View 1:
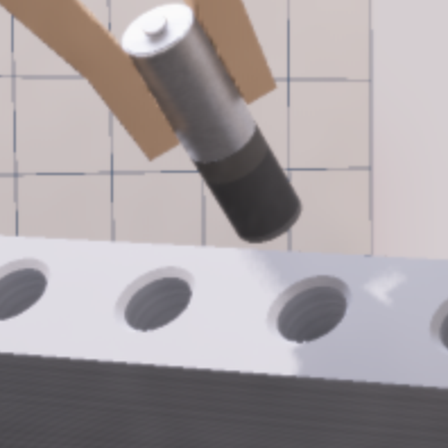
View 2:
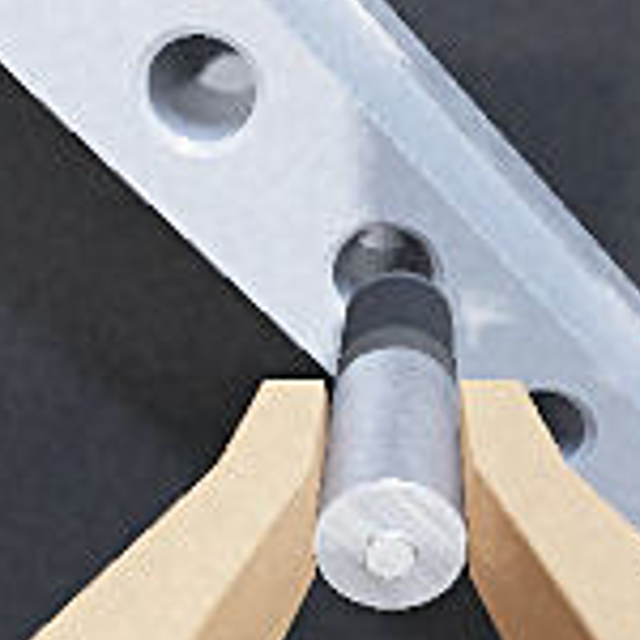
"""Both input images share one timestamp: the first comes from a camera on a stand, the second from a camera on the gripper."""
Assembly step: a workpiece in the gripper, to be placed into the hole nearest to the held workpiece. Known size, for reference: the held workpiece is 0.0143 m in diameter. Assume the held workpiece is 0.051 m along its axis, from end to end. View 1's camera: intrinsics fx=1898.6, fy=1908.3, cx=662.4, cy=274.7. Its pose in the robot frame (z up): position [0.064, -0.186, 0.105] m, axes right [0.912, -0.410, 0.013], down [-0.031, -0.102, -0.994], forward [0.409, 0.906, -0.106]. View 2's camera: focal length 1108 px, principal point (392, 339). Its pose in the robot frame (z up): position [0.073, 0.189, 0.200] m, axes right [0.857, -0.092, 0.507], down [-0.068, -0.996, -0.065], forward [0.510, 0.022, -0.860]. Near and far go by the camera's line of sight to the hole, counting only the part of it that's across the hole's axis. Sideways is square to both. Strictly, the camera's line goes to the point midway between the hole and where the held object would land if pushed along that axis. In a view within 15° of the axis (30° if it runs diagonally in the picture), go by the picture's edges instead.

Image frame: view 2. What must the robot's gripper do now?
Shift the workpiece 2.3 mm left and 4.1 mm to the far side. Then push it straight in.
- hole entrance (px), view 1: (308, 309)
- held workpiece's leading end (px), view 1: (269, 218)
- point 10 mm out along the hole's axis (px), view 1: (290, 277)
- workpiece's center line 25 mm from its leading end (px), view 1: (215, 128)
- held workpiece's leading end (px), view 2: (398, 320)
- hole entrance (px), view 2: (382, 278)
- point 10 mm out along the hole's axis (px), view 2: (382, 307)
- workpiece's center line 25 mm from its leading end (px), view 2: (394, 414)
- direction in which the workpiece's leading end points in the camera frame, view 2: [0.02, -0.43, 0.90]
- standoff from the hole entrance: 22.5 mm
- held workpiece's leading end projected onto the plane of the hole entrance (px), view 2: (397, 253)
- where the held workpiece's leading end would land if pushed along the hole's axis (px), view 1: (310, 292)
